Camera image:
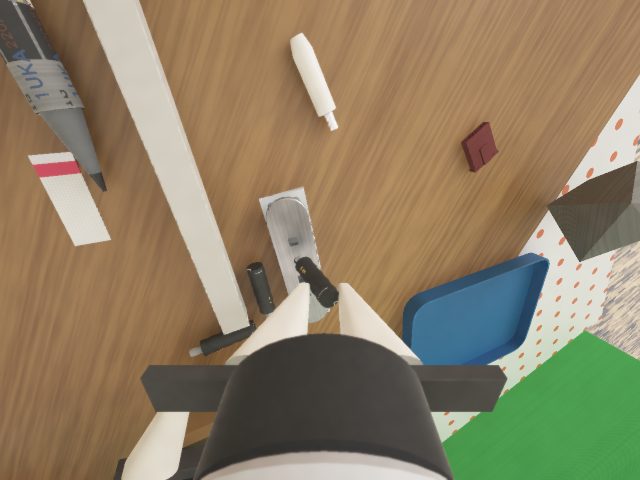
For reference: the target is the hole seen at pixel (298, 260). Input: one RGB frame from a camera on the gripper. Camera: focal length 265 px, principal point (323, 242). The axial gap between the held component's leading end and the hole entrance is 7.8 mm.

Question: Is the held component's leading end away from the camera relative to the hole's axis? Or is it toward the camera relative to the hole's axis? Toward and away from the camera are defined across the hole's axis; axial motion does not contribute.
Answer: toward
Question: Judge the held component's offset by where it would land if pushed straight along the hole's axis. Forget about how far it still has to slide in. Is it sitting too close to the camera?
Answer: Yes
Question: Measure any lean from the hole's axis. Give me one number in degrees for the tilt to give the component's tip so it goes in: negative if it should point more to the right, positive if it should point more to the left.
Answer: -14°
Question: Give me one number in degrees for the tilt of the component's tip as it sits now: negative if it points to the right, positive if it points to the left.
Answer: +14°
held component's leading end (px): (299, 258)
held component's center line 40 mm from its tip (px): (325, 292)
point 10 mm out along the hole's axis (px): (299, 268)
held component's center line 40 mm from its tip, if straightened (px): (307, 296)
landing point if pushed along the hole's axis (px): (298, 253)
